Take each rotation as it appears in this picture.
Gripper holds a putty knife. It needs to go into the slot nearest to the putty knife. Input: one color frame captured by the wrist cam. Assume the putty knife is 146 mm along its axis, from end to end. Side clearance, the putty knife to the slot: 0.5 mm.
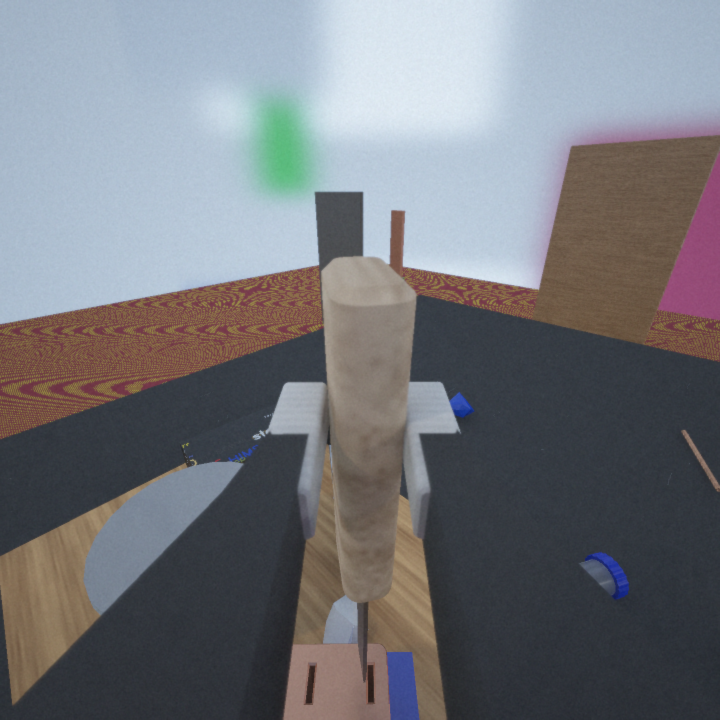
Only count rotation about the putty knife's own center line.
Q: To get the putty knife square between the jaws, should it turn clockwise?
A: yes

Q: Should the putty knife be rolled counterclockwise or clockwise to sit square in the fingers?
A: clockwise
